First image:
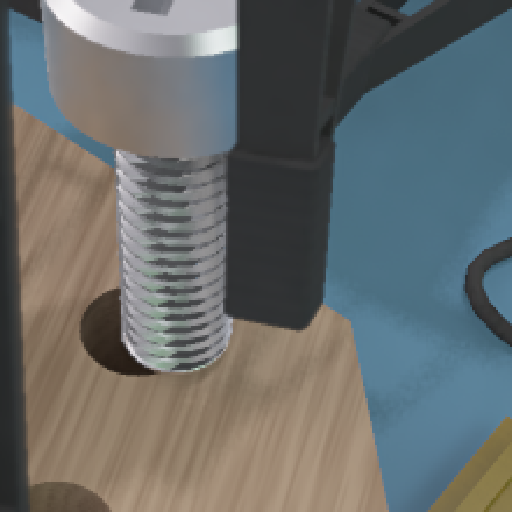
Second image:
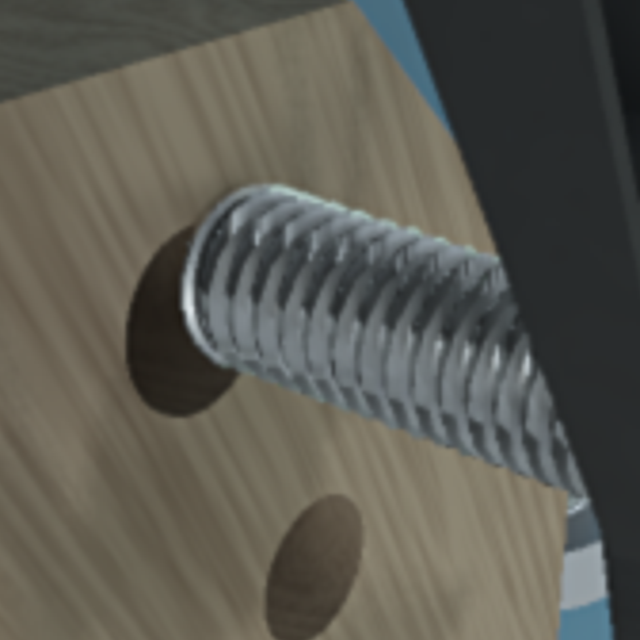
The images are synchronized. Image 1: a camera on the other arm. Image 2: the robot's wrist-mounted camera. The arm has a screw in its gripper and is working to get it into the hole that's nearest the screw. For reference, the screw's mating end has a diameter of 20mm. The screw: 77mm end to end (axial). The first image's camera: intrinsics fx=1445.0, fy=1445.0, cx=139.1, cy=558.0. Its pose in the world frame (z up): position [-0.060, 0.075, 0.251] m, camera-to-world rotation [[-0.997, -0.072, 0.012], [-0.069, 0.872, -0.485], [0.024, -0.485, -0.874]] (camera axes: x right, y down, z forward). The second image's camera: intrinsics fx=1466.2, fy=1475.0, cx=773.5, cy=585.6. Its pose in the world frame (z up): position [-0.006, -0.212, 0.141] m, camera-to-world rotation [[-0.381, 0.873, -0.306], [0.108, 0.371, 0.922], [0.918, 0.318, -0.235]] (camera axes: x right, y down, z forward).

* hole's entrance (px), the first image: (136, 329)
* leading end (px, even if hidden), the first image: (177, 335)
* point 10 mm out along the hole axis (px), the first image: (138, 294)
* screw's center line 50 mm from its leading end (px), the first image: (176, 112)
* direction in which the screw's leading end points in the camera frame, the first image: [0.02, 0.55, 0.84]
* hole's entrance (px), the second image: (197, 321)
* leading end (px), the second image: (245, 273)
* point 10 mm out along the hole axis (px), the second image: (278, 348)
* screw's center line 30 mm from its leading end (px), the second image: (478, 355)
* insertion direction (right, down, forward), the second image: [-0.92, -0.32, 0.24]
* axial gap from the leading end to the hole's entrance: 0.9 mm
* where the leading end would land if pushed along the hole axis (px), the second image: (238, 271)
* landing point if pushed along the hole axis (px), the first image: (176, 338)

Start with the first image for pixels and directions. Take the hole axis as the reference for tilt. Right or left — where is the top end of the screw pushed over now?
It is pushed over to the left.

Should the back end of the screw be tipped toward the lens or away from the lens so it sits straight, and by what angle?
Toward the lens, 4°

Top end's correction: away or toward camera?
toward

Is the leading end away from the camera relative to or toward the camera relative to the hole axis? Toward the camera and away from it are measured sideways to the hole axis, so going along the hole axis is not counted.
toward

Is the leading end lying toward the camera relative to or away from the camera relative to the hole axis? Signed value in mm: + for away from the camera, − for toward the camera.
-1.5
